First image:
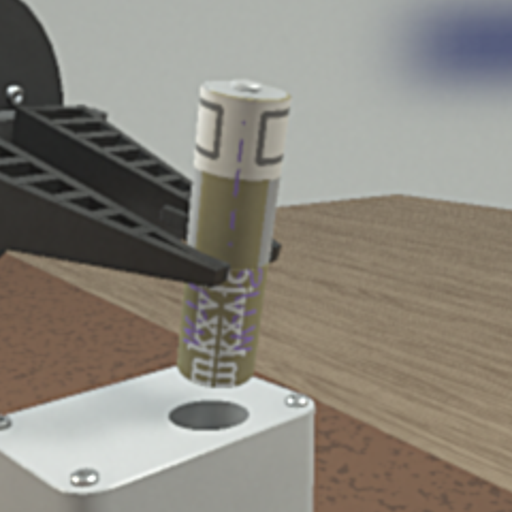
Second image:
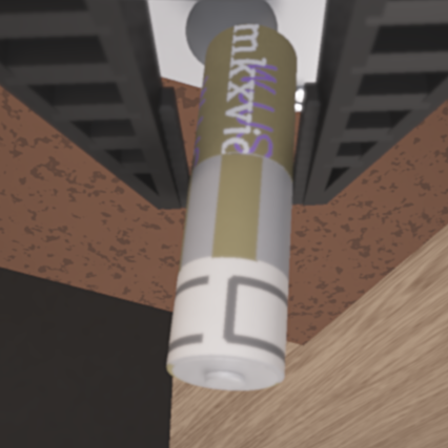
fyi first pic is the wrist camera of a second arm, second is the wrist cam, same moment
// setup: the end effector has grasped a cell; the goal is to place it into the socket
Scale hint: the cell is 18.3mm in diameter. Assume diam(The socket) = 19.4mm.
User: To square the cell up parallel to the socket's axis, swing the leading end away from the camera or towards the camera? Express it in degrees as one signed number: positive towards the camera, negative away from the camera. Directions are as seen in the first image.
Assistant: 10
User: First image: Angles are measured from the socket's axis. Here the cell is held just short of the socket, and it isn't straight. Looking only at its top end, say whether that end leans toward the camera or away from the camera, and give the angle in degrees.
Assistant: Toward the camera, 10°
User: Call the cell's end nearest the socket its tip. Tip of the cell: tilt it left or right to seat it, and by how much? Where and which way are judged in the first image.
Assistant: Right by 7°
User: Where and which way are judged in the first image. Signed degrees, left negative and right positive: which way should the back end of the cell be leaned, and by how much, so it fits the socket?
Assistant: -7°
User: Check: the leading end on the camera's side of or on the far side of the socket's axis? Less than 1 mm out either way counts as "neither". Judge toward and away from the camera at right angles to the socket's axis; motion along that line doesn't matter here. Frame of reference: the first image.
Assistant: far side
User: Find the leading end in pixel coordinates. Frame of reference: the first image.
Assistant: (215, 370)
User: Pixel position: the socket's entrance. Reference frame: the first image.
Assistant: (208, 414)
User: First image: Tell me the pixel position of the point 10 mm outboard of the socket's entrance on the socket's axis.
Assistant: (207, 375)
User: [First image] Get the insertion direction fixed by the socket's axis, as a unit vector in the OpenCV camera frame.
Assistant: [0.01, 0.95, 0.30]
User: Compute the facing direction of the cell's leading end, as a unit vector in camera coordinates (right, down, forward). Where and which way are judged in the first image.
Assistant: [-0.12, 0.88, 0.45]
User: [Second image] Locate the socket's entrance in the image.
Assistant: (231, 33)
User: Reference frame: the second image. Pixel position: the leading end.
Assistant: (251, 60)
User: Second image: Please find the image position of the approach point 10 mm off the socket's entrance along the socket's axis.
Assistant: (232, 61)
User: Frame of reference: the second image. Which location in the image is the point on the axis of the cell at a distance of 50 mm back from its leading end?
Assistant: (232, 288)
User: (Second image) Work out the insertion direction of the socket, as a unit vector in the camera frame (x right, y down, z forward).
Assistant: [-0.01, -0.83, 0.56]
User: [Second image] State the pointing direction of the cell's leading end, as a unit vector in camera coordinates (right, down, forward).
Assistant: [0.08, -0.92, 0.39]
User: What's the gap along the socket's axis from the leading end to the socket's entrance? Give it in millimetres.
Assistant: 10.0 mm
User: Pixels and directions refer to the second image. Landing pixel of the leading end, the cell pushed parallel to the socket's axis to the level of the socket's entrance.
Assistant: (250, 32)
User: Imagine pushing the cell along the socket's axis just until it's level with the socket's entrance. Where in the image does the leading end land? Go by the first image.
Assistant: (216, 409)
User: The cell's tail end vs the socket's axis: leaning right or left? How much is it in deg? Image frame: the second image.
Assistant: left, 5°
